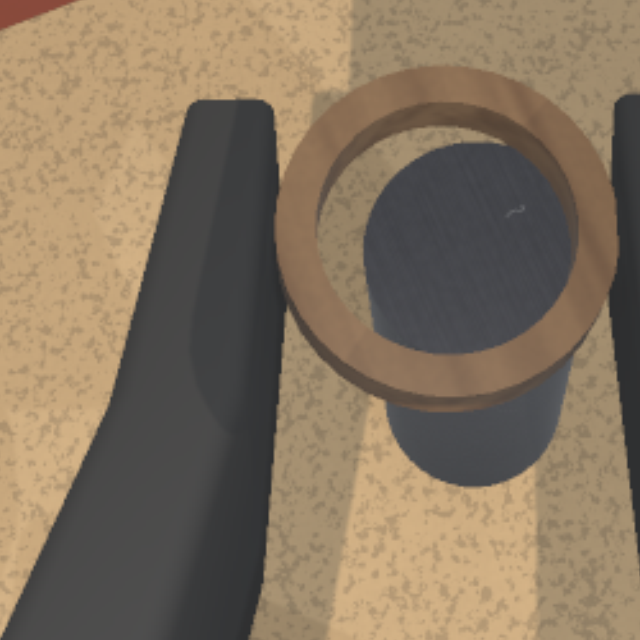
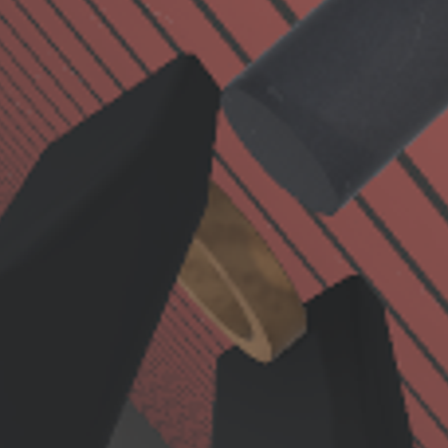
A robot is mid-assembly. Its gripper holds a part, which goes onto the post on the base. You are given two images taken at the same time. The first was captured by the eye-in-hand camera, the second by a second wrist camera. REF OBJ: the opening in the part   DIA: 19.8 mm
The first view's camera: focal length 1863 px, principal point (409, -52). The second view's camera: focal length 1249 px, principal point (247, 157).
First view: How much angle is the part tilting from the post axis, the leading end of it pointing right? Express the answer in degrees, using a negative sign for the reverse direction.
-4
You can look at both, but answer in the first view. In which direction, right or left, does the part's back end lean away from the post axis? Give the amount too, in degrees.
4° right
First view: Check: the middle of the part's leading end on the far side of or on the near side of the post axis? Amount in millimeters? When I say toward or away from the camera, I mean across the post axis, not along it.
3.2 mm to the near side
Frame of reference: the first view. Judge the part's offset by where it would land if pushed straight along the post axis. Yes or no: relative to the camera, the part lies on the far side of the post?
No
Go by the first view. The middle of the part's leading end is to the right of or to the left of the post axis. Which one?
Left
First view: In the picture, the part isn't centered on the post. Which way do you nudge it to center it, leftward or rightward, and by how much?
Rightward, 2.8 mm
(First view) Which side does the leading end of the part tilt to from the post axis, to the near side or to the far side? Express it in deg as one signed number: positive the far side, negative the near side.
0
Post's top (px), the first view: (478, 250)
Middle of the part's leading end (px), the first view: (443, 245)
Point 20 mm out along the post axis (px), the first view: (481, 169)
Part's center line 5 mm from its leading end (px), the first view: (447, 225)
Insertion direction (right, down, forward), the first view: [0.02, 0.44, 0.90]
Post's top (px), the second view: (277, 152)
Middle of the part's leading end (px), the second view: (230, 240)
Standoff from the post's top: 11.5 mm
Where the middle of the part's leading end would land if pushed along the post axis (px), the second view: (303, 173)
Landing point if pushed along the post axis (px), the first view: (444, 287)
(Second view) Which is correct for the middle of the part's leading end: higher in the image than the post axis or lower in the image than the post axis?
Lower
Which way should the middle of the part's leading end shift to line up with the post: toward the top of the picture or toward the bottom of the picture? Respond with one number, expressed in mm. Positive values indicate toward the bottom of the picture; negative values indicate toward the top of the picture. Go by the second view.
-3.7
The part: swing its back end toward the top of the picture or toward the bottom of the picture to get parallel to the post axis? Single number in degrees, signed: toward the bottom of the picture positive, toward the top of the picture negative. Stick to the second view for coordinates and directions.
3
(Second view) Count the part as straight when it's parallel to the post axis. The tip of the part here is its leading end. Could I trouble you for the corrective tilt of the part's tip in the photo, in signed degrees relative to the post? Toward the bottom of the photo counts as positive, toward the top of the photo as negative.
-3°
